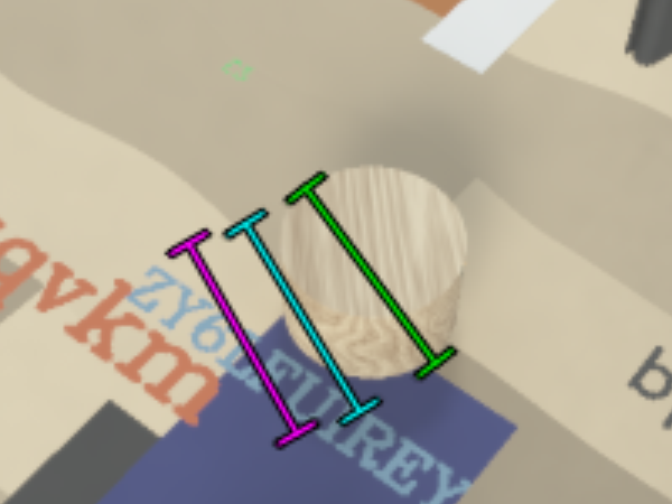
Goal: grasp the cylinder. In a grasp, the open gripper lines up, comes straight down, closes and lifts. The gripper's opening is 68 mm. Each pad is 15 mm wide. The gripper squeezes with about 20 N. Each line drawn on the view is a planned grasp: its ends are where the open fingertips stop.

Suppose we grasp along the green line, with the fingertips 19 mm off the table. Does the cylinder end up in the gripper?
Yes
